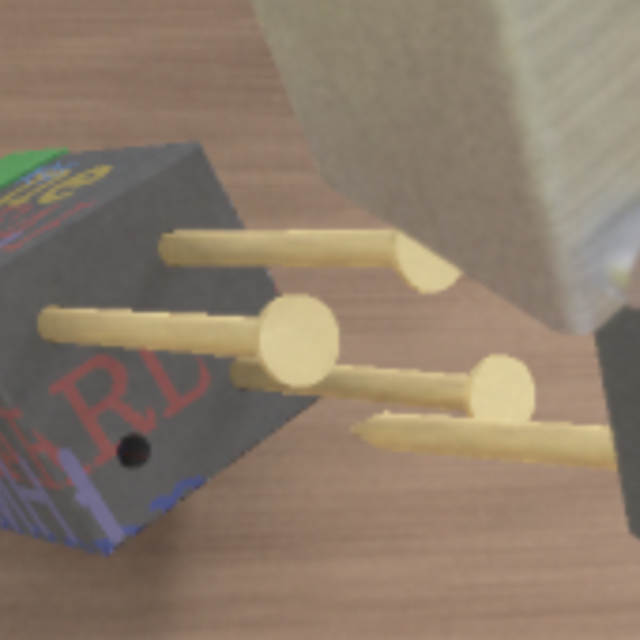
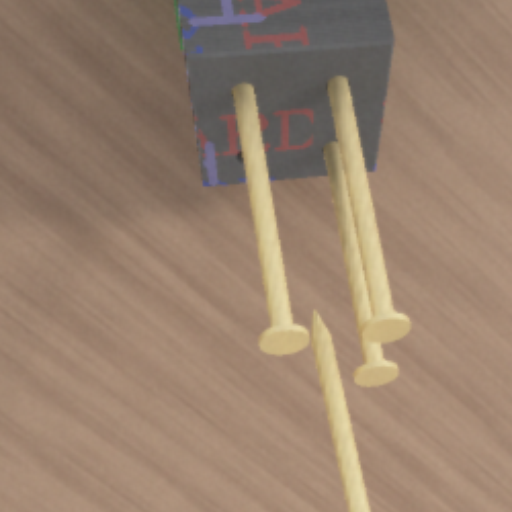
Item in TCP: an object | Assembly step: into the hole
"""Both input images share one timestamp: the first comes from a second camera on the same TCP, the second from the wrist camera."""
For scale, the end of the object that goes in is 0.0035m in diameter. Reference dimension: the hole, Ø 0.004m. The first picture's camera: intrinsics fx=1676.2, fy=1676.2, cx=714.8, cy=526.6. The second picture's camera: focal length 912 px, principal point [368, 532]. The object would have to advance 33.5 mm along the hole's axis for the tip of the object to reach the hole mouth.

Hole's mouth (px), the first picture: [133, 451]
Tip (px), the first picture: [352, 429]
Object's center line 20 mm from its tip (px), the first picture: [484, 438]
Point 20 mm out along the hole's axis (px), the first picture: [228, 467]
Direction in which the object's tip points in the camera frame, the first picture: [-0.74, -0.08, 0.67]
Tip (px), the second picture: [314, 310]
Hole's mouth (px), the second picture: [247, 156]
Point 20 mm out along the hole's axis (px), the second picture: [262, 250]
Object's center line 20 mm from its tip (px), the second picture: [337, 414]
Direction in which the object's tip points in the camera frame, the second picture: [-0.21, -0.94, 0.26]
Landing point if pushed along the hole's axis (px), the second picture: [286, 149]
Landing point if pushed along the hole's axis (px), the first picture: [181, 407]

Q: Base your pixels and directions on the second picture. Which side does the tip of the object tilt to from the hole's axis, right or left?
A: Left

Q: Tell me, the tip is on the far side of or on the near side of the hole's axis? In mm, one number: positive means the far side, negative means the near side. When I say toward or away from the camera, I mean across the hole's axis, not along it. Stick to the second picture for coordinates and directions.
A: 0

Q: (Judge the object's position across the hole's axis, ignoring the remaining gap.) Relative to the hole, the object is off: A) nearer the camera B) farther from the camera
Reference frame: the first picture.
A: B

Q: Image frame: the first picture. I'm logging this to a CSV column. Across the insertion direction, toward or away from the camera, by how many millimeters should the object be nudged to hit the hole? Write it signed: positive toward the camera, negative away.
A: 5
